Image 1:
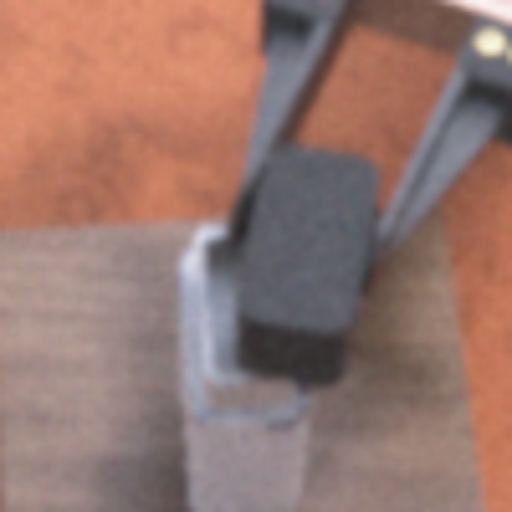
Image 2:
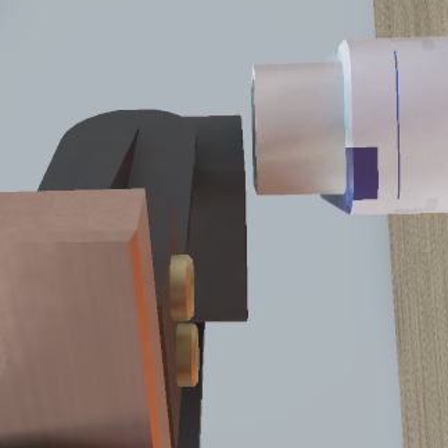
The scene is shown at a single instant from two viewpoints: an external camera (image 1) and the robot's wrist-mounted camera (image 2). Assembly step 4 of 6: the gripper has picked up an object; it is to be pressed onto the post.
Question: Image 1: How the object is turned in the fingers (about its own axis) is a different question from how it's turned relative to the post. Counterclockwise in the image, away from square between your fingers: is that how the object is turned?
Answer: Yes

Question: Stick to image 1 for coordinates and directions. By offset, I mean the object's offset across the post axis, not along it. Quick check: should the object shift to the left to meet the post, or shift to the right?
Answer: It should shift to the left.

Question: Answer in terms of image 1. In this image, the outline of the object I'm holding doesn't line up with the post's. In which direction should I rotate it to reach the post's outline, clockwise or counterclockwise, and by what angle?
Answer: Counterclockwise, 16°.

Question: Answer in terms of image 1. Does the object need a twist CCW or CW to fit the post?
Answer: It needs a 16° twist CCW.
